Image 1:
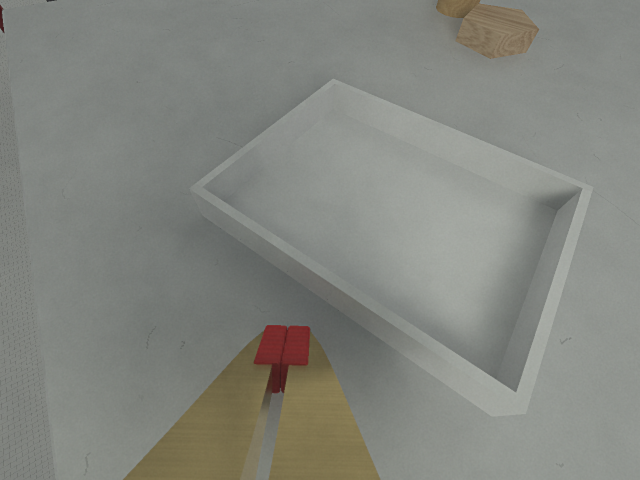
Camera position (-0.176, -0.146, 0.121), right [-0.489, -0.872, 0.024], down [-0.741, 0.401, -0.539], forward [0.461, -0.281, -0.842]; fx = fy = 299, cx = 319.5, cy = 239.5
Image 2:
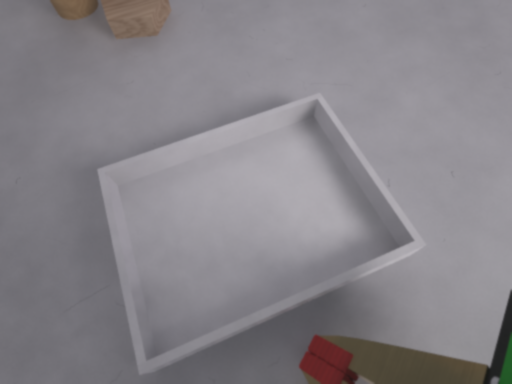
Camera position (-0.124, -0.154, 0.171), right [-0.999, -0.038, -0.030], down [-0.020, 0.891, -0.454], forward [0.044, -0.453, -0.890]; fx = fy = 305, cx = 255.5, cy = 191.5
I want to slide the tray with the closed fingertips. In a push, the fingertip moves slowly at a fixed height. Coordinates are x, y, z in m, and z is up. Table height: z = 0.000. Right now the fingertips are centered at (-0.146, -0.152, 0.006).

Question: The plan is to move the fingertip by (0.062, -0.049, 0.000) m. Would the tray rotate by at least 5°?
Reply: Yes

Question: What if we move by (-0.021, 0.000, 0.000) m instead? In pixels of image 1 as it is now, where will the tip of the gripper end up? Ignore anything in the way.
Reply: (315, 394)

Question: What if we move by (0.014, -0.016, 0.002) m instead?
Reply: (307, 286)
